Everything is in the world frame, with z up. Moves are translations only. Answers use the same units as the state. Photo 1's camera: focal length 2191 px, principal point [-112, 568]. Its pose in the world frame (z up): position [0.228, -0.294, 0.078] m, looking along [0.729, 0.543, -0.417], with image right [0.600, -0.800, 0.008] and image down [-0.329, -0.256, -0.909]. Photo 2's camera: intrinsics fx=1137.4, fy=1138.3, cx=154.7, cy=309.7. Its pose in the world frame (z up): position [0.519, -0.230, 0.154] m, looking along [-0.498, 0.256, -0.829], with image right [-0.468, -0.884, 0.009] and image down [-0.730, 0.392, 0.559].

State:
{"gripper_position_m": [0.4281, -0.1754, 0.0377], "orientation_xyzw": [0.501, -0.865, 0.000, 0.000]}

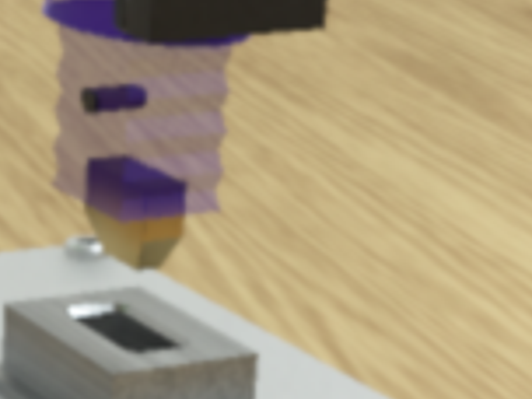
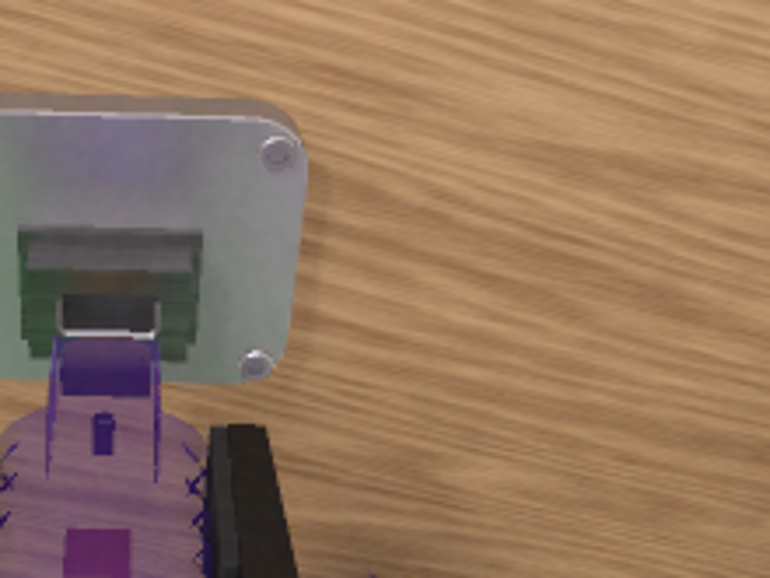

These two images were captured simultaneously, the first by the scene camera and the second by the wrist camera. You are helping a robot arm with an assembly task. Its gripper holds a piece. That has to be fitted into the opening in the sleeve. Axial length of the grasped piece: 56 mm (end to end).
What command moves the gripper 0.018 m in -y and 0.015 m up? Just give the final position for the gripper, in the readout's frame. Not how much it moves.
[0.4281, -0.1934, 0.0527]
